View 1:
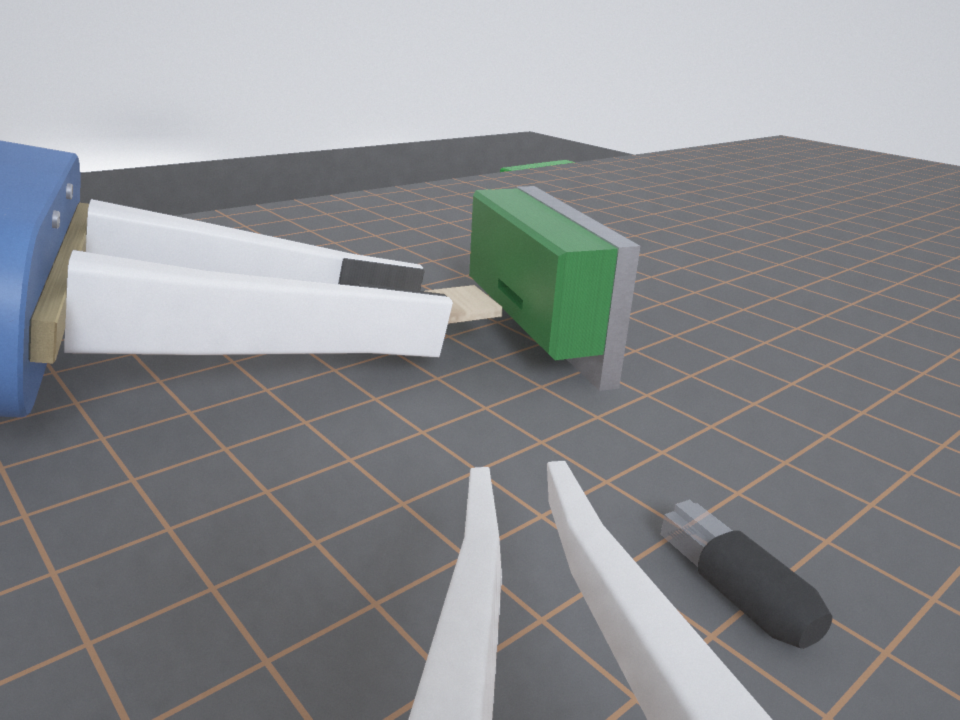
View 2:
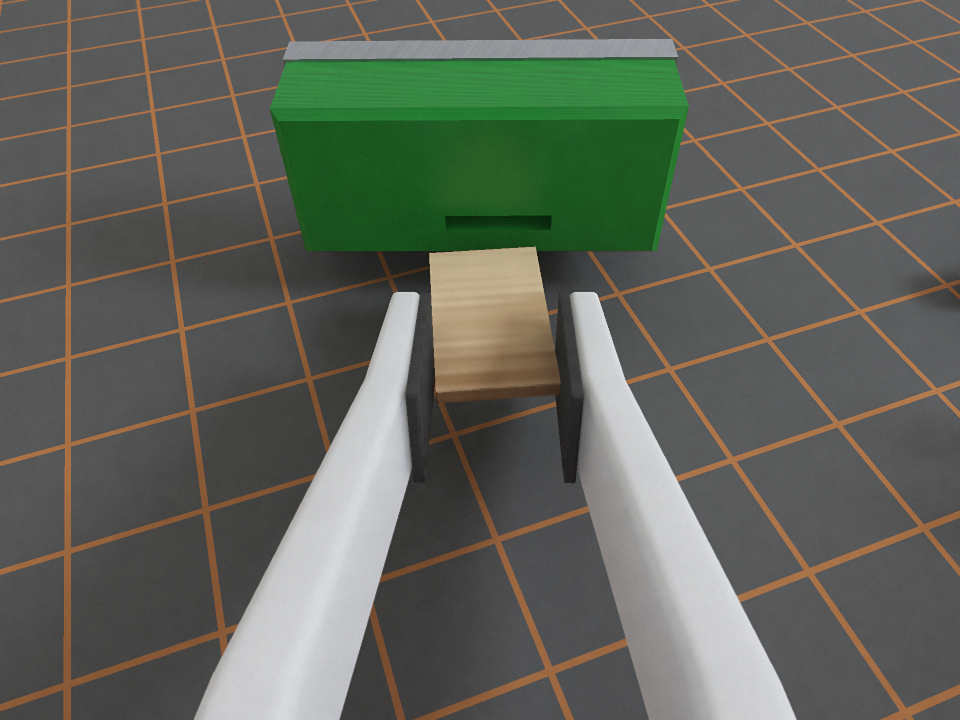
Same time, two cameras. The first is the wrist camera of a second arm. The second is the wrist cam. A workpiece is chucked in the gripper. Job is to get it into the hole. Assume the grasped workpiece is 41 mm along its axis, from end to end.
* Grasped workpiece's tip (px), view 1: (487, 300)
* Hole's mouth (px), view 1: (509, 293)
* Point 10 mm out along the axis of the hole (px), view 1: (486, 295)
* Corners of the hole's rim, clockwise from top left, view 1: (498, 277), (522, 300), (522, 310), (497, 287)
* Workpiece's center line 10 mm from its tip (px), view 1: (464, 303)
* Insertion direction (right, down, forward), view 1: [0.94, -0.11, 0.33]
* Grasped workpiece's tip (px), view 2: (482, 255)
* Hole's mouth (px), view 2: (498, 222)
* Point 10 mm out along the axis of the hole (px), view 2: (498, 251)
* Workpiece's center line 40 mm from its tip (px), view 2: (498, 388)
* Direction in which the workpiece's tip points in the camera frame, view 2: [-0.08, -0.76, 0.65]
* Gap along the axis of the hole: 7.6 mm
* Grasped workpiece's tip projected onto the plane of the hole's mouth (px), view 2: (482, 234)
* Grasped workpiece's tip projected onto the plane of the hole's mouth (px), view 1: (505, 298)
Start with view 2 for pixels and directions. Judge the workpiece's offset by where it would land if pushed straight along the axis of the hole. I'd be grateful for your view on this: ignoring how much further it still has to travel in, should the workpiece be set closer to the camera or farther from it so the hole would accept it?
closer
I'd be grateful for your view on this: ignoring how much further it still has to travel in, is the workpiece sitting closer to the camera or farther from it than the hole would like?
farther
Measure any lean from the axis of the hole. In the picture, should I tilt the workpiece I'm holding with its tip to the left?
No
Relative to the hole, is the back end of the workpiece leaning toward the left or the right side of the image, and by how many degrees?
Toward the right side, 5 degrees
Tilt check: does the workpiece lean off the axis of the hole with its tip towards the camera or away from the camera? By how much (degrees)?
0°
